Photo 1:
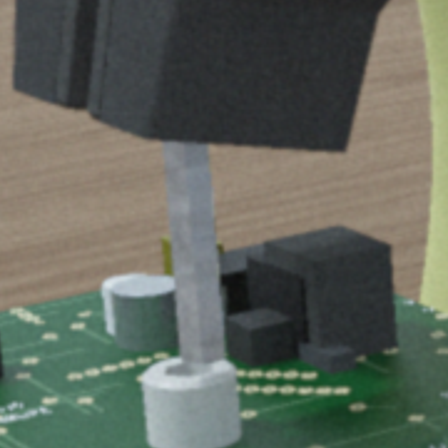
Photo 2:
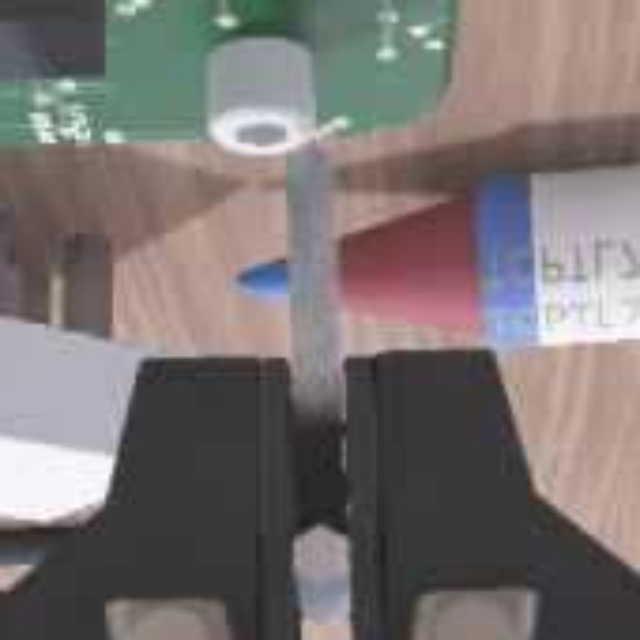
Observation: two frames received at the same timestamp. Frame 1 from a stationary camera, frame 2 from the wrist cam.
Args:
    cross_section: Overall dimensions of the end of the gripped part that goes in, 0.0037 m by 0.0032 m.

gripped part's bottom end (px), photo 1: [203, 358]
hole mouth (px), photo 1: [188, 369]
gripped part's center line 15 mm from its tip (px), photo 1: [187, 164]
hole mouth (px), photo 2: [262, 134]
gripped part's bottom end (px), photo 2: [309, 157]
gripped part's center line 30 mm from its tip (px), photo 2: [324, 588]
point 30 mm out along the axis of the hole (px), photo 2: [270, 563]
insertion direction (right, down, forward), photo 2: [-0.03, -0.97, 0.26]
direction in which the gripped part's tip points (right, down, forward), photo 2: [-0.03, -0.97, 0.26]
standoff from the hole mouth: 1.7 mm
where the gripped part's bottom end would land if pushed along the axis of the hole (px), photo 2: [308, 134]
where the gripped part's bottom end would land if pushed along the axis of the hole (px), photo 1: [205, 379]
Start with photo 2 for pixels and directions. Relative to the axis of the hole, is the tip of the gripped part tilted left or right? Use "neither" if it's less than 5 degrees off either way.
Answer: neither
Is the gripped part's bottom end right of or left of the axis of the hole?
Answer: right
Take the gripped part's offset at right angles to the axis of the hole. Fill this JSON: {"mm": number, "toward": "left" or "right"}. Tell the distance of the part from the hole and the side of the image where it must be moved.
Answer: {"mm": 3.2, "toward": "left"}
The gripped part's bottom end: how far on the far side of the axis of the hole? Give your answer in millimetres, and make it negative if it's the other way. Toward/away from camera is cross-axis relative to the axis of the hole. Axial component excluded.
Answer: +0.2
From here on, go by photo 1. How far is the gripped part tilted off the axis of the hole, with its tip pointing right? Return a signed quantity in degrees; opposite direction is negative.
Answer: 0
